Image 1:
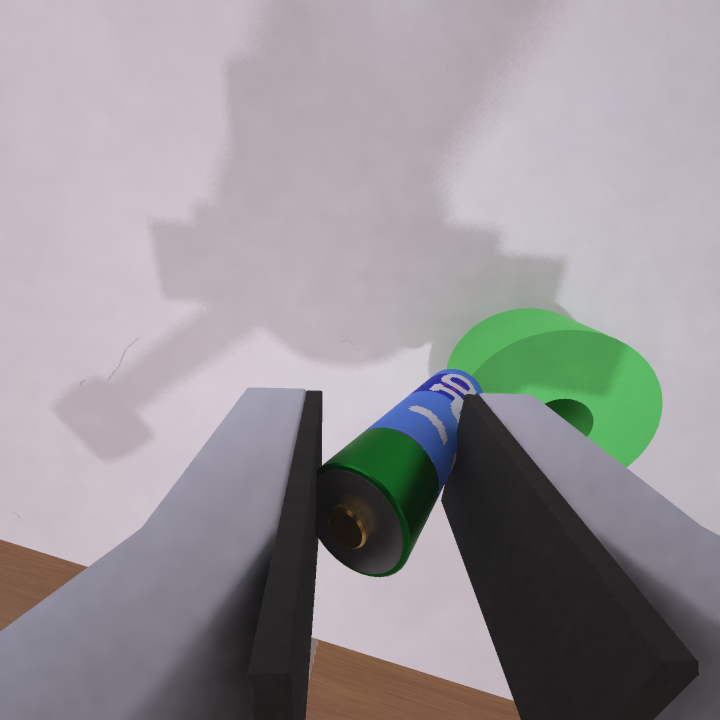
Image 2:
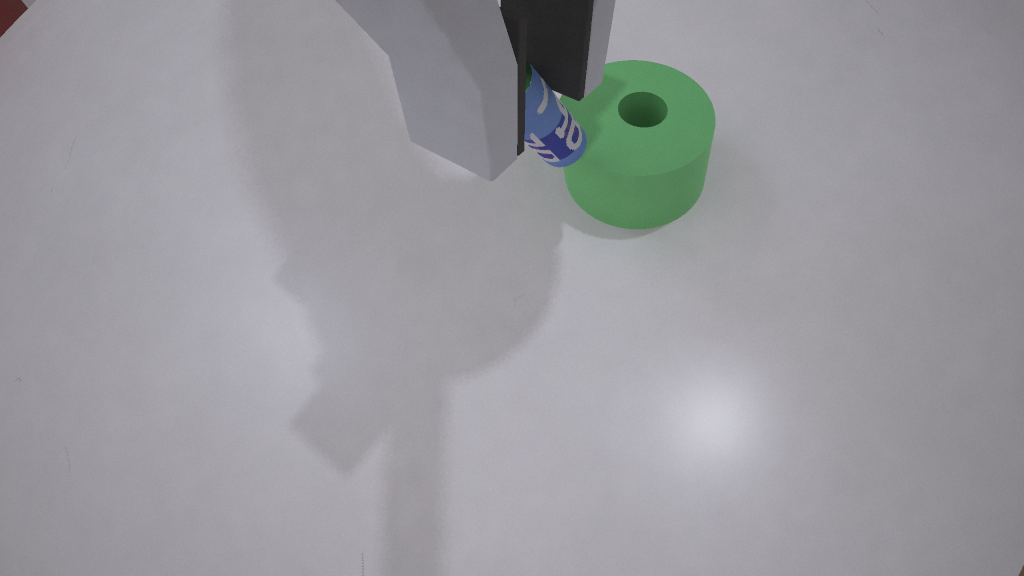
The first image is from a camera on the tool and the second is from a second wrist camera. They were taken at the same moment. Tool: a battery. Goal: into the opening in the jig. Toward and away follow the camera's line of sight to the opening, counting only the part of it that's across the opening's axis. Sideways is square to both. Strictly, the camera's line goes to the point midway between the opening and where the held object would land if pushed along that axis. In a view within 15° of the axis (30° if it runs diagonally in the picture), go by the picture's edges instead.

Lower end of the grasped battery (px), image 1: (453,395)
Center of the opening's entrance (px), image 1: (560,424)
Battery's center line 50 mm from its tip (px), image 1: (351,522)
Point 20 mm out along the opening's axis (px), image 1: (602,473)
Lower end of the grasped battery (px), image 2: (563,144)
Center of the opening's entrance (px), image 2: (642,109)
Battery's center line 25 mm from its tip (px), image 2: (527,106)
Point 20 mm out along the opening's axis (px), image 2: (643,62)
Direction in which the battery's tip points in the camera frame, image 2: [0.43, 0.16, 0.89]
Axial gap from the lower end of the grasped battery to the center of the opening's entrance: 9.4 mm
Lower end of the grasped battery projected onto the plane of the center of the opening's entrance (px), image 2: (566,164)
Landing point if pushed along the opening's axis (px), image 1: (449,381)
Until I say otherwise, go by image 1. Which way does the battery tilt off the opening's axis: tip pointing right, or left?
Right
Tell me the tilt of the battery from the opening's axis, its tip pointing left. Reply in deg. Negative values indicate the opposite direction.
-13
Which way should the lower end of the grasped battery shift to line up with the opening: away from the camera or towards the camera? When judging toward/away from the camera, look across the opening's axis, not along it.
Away
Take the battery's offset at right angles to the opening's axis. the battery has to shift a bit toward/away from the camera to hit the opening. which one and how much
away, 26.8 mm
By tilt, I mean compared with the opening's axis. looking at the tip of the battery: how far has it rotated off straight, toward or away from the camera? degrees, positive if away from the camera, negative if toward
+17°
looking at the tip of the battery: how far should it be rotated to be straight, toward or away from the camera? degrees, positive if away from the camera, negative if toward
-17°
